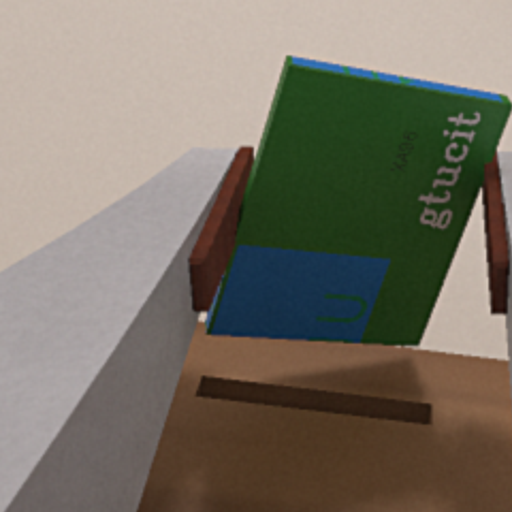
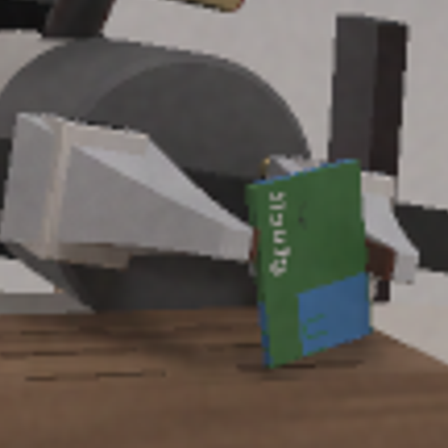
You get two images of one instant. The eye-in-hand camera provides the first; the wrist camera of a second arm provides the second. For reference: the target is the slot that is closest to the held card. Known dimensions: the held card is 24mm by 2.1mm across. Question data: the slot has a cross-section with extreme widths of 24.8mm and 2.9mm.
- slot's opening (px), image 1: (316, 400)
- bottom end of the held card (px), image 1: (315, 335)
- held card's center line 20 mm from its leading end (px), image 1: (369, 181)
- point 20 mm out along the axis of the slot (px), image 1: (338, 239)
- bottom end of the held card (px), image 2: (319, 349)
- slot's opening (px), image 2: (301, 365)
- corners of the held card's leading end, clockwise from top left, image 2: (264, 366), (365, 331), (372, 333), (272, 368)
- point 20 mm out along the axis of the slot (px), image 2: (308, 256)
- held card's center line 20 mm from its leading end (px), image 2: (310, 240)
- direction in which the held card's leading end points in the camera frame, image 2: [0.09, 0.94, 0.33]
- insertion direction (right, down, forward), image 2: [-0.06, 0.97, 0.25]
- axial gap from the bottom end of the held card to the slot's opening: 4.1 mm
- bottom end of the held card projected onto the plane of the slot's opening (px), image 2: (318, 372)
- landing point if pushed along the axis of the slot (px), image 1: (311, 365)
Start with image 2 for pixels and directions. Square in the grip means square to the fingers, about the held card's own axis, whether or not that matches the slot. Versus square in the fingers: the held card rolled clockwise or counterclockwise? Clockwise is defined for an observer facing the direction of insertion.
counterclockwise
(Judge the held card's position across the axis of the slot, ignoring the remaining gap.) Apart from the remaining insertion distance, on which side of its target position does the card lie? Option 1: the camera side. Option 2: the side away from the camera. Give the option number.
1
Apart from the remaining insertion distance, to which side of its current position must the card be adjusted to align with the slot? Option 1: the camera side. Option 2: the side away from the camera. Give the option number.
2
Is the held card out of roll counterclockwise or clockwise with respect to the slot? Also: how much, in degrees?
16° counterclockwise
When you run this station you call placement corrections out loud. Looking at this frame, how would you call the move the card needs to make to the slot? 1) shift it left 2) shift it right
1
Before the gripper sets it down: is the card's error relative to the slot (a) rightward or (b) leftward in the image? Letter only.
a
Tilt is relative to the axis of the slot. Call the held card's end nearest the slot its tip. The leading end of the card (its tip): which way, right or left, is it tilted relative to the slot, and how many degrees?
Right, 8°
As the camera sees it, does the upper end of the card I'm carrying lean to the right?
No
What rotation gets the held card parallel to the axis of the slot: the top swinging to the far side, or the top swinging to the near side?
far side
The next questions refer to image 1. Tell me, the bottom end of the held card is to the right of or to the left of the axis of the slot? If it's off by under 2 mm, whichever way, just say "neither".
neither
